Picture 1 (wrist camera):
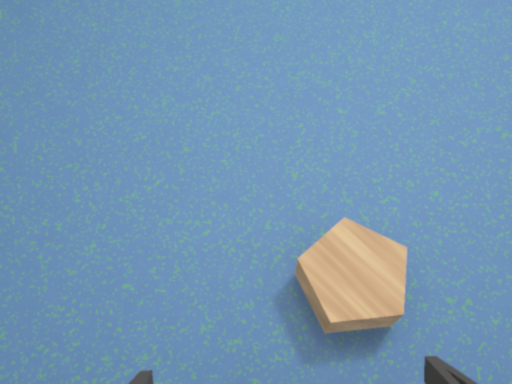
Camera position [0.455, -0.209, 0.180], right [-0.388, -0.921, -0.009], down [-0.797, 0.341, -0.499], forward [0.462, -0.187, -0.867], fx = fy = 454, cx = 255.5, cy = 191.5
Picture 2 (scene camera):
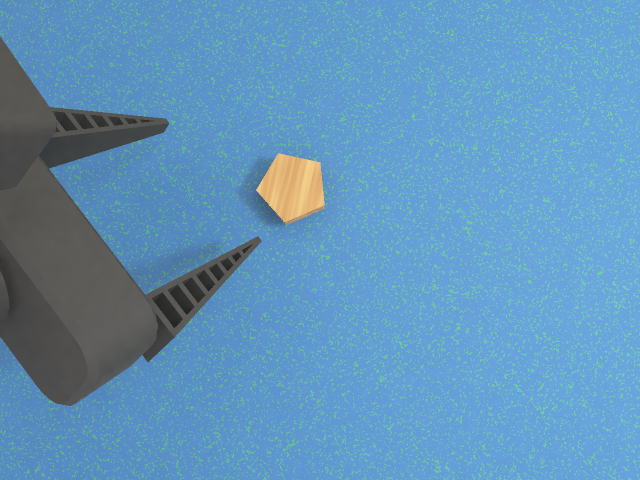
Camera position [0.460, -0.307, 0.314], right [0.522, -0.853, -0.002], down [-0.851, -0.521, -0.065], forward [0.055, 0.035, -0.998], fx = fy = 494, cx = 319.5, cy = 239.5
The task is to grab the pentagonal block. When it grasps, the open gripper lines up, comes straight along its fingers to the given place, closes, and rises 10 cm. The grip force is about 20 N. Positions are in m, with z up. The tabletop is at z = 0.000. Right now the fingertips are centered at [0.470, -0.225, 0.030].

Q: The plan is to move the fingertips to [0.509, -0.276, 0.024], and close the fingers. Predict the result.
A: The fingers miss it, and close on air.
